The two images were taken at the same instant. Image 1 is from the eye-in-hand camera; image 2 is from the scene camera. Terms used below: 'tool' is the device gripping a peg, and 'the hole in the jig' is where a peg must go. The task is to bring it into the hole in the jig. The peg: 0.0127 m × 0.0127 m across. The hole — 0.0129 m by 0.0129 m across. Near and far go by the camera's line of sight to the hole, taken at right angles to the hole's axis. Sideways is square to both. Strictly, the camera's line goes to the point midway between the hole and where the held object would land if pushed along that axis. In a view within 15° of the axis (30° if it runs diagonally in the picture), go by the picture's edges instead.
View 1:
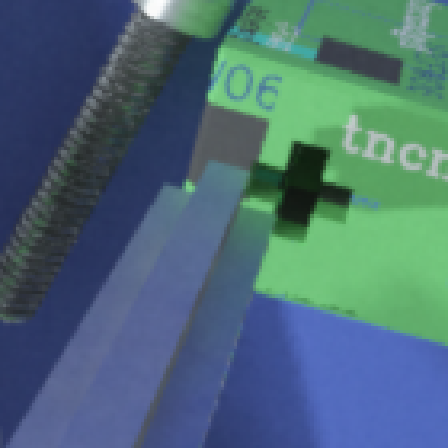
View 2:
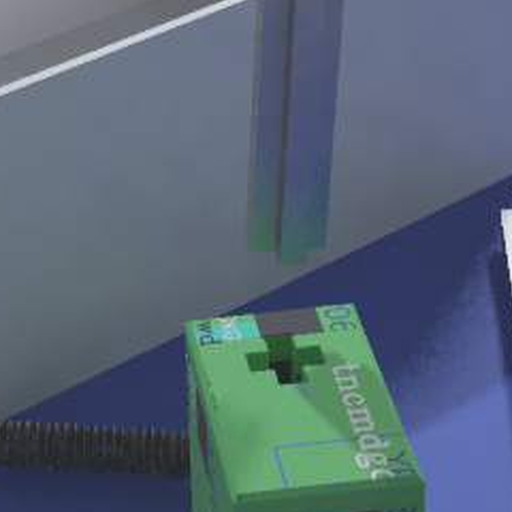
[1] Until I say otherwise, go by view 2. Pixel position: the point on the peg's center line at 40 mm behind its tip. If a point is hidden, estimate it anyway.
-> [297, 37]
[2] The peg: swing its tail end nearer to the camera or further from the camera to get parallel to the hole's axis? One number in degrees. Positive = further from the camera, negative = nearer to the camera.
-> 0.4
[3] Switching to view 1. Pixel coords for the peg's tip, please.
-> [216, 218]
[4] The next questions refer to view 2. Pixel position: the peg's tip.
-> [285, 242]
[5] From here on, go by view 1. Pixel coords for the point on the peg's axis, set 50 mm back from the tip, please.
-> [122, 424]
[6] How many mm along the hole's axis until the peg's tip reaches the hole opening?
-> 19 mm
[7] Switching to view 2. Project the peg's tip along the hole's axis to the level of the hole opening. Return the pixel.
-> [285, 329]
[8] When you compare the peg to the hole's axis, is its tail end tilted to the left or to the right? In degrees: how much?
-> Right, 3.2 degrees
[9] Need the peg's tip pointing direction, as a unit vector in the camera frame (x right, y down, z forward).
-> [0.03, 0.88, 0.48]
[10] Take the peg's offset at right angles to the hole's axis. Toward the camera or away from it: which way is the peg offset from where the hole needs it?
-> Away
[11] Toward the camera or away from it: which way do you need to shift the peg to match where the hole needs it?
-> Toward
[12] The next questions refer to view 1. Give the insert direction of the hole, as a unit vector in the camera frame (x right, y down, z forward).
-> [0.01, -0.32, 0.95]
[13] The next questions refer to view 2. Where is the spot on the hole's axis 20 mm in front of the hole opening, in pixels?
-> [284, 262]
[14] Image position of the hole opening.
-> [285, 358]
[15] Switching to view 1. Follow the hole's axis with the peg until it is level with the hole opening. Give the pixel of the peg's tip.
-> [242, 163]
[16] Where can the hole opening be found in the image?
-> [299, 193]
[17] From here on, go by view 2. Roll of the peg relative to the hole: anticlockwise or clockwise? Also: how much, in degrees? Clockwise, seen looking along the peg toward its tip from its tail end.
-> Anticlockwise, 0.1 degrees
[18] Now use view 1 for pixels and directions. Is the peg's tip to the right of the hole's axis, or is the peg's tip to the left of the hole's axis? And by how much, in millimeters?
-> Left, 8 mm
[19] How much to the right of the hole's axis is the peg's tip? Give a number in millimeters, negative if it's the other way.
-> -8
